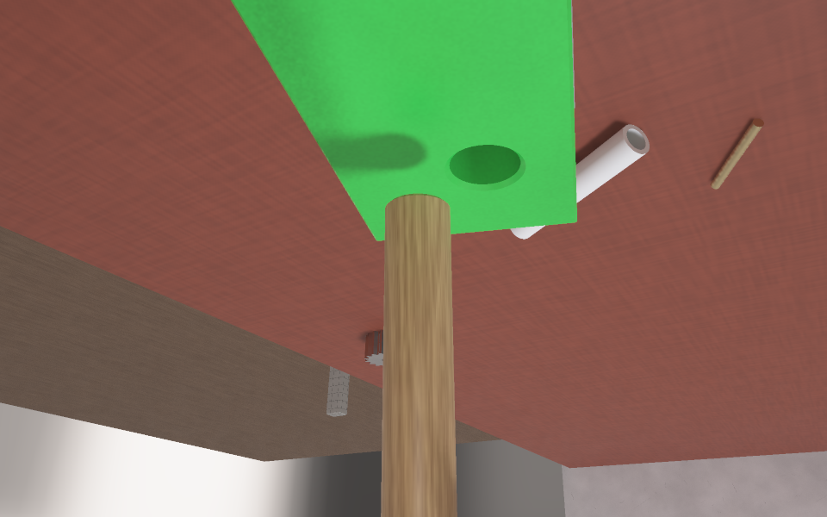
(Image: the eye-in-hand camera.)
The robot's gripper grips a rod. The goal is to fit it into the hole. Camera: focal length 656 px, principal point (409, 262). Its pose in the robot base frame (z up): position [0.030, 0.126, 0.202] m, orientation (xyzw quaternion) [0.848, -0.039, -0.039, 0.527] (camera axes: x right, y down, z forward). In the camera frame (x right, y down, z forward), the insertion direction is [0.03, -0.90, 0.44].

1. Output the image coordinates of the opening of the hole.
(484, 169)
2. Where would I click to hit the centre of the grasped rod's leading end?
(417, 206)
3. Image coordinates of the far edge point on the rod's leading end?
(418, 217)
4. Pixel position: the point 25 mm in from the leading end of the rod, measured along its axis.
(418, 336)
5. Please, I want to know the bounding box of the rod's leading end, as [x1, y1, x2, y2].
[388, 193, 446, 217]
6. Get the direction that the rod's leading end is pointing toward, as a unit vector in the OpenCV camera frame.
[0.00, -0.94, 0.34]
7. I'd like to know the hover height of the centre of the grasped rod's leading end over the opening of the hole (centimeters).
1.17
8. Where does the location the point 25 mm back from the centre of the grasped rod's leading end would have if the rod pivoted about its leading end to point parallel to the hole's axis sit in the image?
(414, 331)
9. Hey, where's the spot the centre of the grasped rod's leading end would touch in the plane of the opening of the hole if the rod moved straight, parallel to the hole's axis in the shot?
(418, 154)
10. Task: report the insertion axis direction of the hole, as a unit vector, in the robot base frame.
[0.00, 0.00, -1.00]
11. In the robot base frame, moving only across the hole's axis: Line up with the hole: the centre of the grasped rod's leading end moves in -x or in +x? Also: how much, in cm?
1.28 cm +x
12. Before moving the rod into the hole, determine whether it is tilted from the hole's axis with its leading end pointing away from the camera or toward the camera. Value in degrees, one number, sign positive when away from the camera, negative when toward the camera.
-6
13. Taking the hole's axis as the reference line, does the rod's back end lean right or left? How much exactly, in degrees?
1° right
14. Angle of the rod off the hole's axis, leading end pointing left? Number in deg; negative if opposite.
1
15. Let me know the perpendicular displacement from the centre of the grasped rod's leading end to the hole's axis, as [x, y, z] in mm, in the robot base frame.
[12.8, -5.9, 0.0]
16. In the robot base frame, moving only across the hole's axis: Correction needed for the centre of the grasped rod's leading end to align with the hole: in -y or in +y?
-y
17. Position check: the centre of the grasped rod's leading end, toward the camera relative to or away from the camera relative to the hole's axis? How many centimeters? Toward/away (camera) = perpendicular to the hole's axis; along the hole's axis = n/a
0.53 cm toward
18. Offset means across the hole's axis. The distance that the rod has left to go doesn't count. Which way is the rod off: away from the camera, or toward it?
toward
